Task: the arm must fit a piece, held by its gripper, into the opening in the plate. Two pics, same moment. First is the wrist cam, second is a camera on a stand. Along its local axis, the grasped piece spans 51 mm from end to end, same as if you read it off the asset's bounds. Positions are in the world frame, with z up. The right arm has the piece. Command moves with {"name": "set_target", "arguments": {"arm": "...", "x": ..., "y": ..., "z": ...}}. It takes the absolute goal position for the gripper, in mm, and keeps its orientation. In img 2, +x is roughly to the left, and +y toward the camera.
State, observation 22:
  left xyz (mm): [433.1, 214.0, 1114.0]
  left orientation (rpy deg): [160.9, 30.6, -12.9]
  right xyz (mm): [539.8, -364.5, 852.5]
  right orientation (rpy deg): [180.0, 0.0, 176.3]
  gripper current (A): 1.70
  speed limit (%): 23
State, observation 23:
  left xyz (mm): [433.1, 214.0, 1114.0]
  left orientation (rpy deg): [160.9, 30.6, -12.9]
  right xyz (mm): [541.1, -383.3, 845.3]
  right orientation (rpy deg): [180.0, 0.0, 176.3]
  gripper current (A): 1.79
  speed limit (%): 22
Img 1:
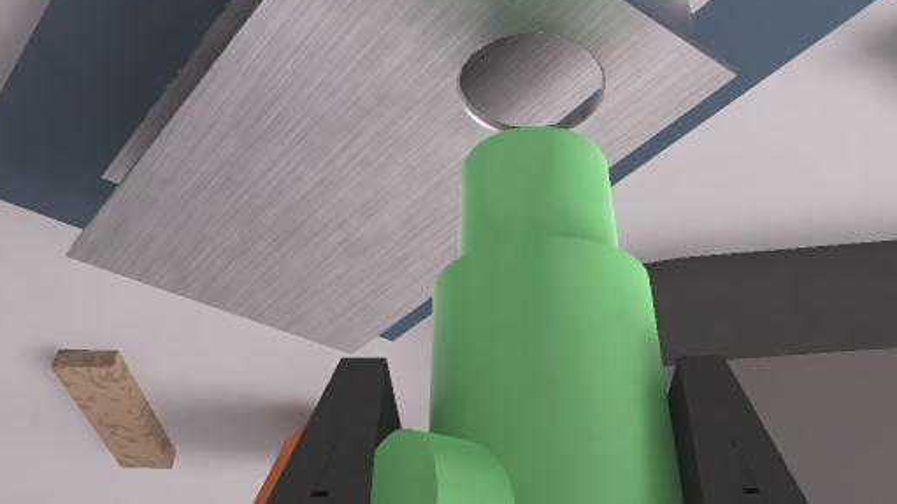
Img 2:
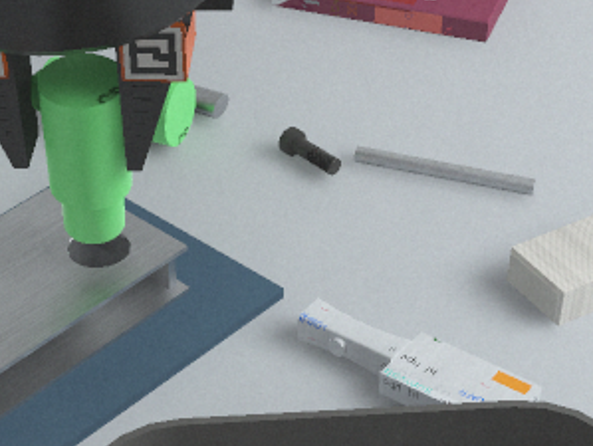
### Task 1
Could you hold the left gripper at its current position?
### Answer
{"name": "set_target", "arguments": {"arm": "left", "x": 433.1, "y": 214.0, "z": 1114.0}}
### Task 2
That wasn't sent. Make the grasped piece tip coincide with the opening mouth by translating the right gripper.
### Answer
{"name": "set_target", "arguments": {"arm": "right", "x": 541.0, "y": -386.1, "z": 834.5}}
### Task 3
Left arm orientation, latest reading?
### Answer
[160.9, 30.6, -12.9]
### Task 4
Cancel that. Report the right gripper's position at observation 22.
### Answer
[539.8, -364.5, 852.5]
